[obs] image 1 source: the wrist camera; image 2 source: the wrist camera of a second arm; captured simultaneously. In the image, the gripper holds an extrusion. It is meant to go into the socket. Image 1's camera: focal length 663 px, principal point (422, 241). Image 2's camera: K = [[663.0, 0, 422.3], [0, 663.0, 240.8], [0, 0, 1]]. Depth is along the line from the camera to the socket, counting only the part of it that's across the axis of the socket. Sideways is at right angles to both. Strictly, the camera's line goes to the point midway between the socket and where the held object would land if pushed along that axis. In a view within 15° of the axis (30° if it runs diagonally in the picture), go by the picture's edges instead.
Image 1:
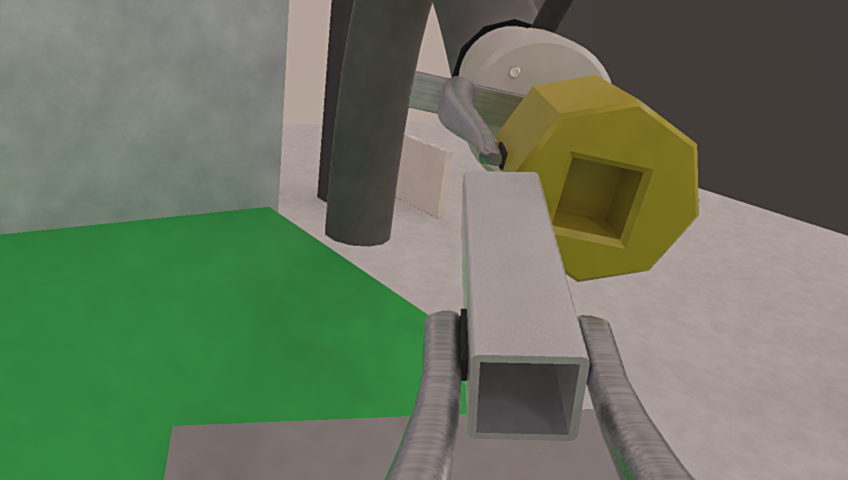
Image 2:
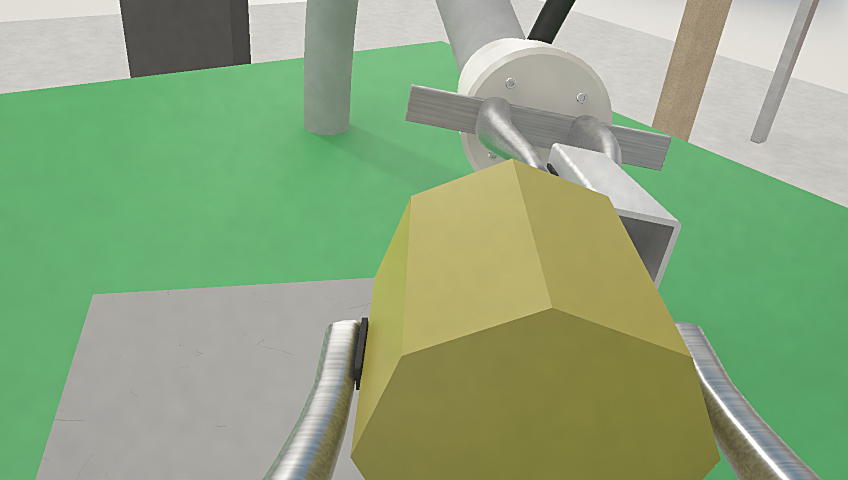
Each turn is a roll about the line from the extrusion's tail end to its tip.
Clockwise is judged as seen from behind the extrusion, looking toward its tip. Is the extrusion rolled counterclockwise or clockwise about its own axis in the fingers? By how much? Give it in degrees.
1 deg counterclockwise
